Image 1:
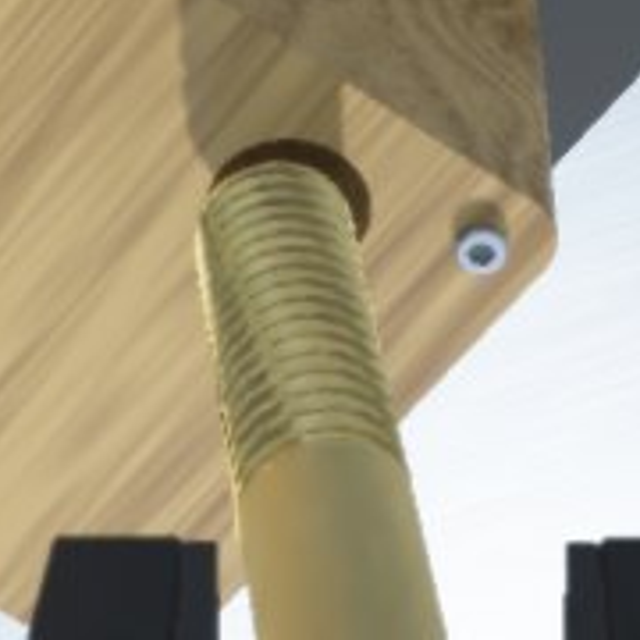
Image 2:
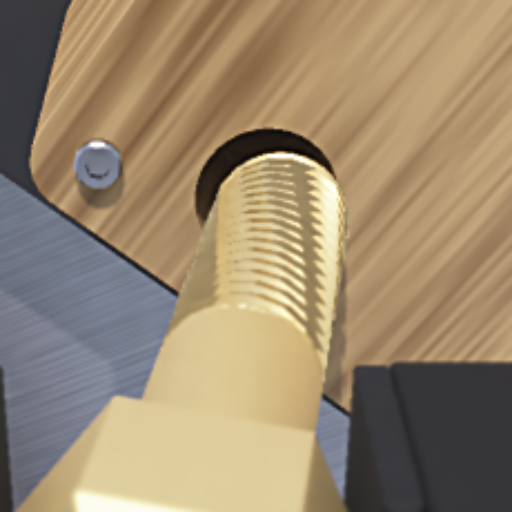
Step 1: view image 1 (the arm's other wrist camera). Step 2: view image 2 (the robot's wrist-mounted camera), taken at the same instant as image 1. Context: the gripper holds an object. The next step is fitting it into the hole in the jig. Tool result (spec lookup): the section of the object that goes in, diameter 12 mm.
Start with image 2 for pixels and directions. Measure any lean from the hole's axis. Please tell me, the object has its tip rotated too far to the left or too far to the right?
Too far to the right.
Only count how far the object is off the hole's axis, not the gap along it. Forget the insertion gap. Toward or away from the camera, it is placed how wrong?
Too far away from the camera
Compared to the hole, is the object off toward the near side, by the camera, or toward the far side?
Toward the far side, 0.8 mm.
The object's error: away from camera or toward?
Away from the camera.
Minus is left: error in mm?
1.1 mm
